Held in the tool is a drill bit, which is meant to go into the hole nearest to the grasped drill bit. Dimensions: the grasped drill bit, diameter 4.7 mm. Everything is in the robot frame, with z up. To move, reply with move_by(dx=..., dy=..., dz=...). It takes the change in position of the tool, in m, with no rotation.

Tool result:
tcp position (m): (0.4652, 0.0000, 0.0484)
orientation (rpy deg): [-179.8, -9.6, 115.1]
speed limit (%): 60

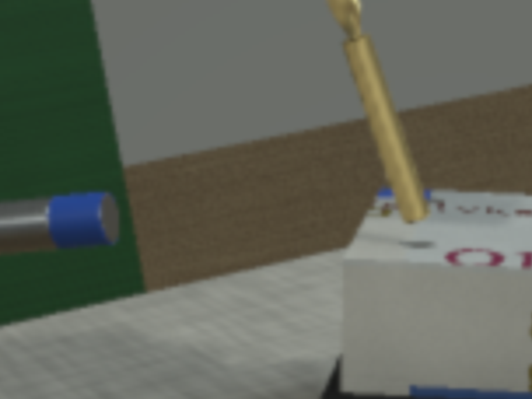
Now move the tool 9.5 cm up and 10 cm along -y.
move_by(dx=0.0000, dy=-0.1000, dz=0.0950)
